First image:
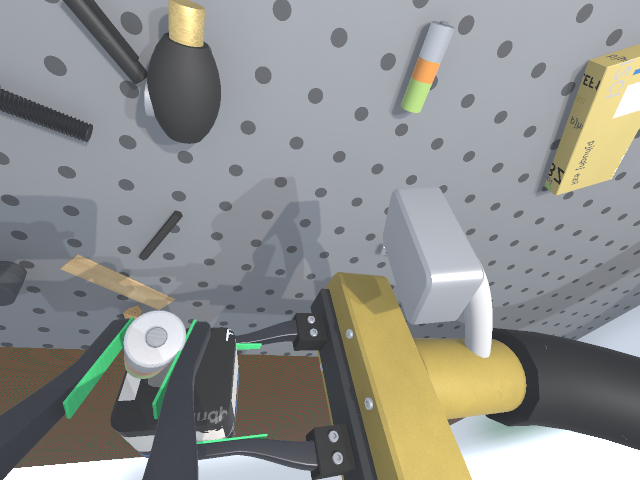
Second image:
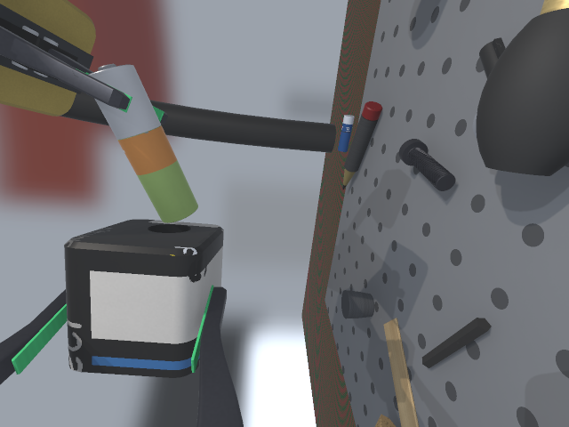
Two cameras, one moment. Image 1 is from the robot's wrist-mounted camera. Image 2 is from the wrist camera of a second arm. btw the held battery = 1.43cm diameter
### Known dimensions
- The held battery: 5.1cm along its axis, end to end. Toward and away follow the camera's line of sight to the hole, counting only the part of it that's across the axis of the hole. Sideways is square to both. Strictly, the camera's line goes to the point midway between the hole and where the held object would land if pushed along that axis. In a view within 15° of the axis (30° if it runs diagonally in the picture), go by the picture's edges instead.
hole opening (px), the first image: (164, 367)
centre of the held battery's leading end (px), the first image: (146, 358)
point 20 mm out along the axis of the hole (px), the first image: (152, 342)
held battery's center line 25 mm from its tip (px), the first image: (150, 350)
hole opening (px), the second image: (169, 228)
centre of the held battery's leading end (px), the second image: (180, 213)
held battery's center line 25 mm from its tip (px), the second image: (149, 150)
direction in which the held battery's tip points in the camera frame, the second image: [0.25, 0.85, 0.47]
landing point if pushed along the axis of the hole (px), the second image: (180, 225)
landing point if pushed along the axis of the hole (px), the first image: (149, 364)
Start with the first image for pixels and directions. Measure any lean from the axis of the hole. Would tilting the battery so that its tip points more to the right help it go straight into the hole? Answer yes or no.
yes
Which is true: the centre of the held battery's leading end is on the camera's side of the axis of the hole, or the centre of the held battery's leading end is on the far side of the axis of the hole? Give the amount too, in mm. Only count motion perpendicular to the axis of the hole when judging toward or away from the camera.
4.7 mm to the far side
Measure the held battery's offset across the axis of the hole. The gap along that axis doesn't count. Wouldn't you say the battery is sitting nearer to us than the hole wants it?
No
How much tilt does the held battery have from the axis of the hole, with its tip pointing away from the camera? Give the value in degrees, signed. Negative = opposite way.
27
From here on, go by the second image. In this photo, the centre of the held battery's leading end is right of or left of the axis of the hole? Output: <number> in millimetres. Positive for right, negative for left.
3.6
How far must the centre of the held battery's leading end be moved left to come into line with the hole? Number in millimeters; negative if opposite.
3.6
